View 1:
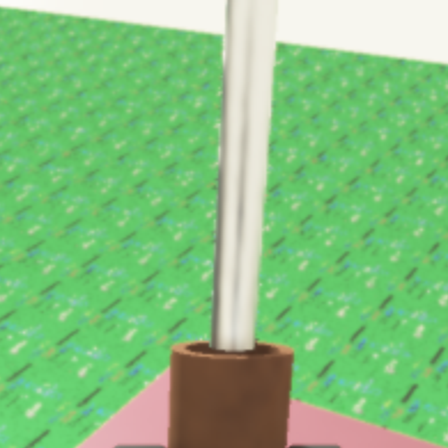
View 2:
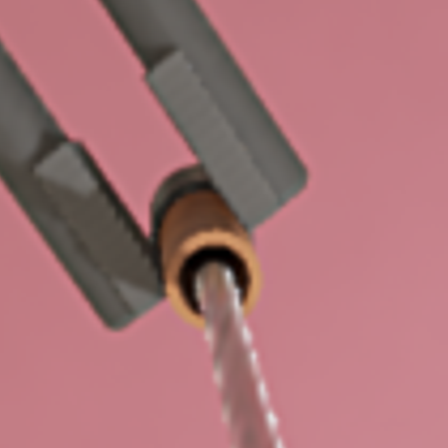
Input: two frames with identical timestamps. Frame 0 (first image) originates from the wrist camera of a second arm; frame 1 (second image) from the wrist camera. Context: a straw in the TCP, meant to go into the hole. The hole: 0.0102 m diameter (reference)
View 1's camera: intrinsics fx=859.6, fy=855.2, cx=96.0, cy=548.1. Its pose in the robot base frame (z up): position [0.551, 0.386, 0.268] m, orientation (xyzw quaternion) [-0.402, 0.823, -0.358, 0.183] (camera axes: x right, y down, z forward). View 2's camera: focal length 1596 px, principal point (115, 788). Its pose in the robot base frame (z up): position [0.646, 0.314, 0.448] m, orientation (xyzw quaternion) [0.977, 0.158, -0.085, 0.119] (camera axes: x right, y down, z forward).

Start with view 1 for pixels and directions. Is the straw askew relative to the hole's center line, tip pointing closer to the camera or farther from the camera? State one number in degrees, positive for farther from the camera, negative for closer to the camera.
0

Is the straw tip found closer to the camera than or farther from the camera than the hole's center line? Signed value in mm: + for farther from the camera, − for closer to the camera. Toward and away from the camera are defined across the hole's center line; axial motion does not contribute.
0.0

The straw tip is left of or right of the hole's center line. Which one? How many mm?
0.0 mm
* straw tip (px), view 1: (232, 347)
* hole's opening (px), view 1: (232, 348)
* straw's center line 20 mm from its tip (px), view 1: (243, 142)
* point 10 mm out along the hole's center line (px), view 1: (237, 250)
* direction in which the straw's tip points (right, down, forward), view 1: [0.00, 0.93, 0.37]
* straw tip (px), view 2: (214, 281)
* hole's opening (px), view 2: (214, 281)
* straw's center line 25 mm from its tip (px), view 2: (225, 326)
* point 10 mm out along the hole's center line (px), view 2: (218, 298)
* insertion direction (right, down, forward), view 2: [0.00, -0.49, 0.87]
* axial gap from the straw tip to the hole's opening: 0.2 mm
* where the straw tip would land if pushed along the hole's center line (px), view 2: (214, 281)
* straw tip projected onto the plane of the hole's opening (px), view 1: (232, 348)
